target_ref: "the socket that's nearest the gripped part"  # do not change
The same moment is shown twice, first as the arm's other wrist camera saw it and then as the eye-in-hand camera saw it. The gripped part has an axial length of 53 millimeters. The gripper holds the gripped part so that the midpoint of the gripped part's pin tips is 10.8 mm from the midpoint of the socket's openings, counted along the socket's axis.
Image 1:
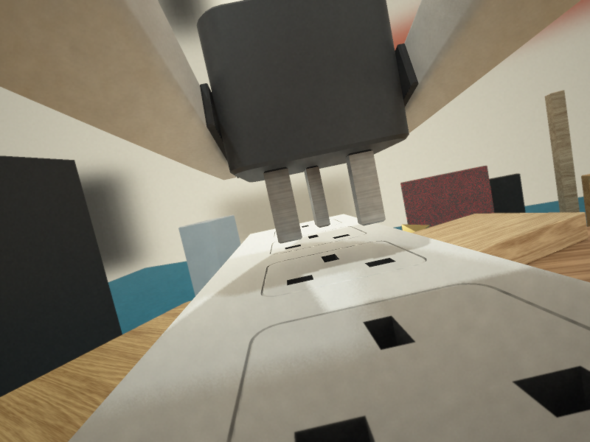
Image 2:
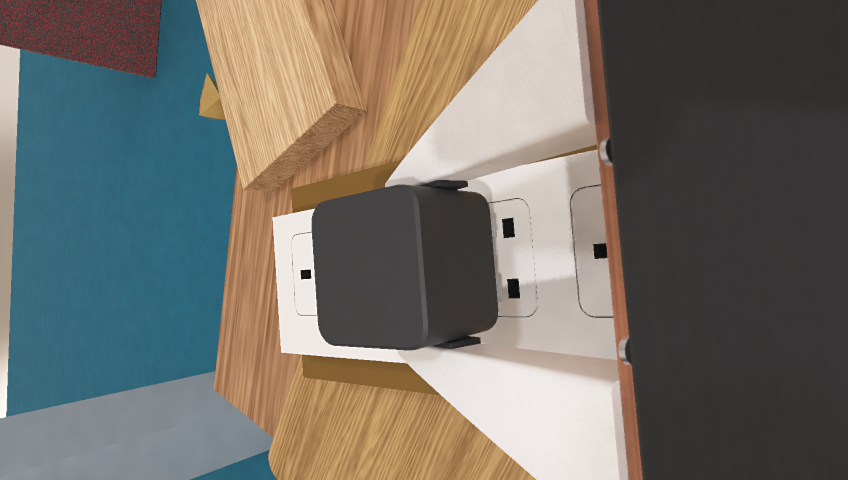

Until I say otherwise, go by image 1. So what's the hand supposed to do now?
It's lined up and straight, so guide it straight in.
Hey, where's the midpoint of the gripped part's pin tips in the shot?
(326, 228)
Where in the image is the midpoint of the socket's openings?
(333, 263)
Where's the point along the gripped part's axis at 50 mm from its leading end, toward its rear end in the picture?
(291, 55)
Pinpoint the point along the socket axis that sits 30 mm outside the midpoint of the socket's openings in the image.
(313, 163)
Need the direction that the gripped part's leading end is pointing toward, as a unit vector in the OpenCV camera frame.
[0.21, 0.97, 0.09]
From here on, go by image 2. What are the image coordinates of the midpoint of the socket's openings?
(489, 259)
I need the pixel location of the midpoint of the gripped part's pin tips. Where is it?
(472, 261)
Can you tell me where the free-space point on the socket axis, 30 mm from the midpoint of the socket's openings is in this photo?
(438, 263)
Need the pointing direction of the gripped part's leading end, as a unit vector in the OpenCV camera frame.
[0.64, -0.01, 0.77]
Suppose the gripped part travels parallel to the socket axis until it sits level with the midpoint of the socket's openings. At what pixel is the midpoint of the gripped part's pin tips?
(489, 260)
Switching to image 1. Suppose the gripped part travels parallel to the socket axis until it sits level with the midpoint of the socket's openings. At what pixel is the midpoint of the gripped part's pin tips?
(333, 263)
